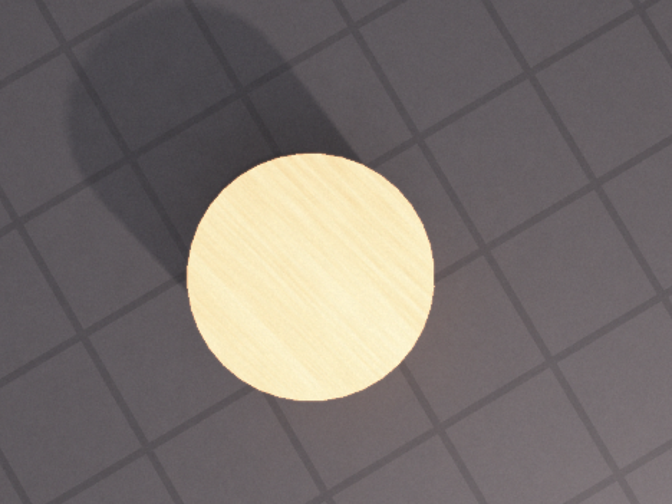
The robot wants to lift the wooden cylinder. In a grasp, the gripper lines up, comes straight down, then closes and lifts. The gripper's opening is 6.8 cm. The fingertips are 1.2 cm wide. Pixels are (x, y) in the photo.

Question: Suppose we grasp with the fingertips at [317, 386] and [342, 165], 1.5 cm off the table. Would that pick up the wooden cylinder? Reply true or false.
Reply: false
